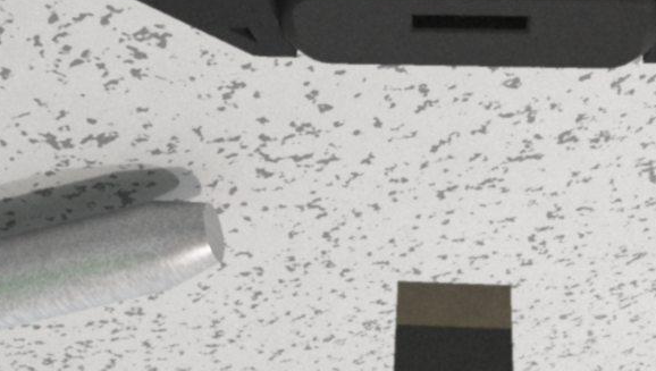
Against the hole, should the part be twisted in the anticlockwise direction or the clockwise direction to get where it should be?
anticlockwise

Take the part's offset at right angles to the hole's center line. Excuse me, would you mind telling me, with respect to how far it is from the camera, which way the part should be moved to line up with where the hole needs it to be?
Nearer the camera

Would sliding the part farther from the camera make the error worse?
Yes

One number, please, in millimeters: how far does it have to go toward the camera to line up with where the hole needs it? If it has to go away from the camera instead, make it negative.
+6.8 mm

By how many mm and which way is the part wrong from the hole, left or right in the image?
0.9 mm left

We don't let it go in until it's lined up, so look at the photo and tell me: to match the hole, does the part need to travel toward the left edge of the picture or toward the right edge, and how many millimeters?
Toward the right edge, 0.9 mm

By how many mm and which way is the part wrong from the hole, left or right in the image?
0.9 mm left
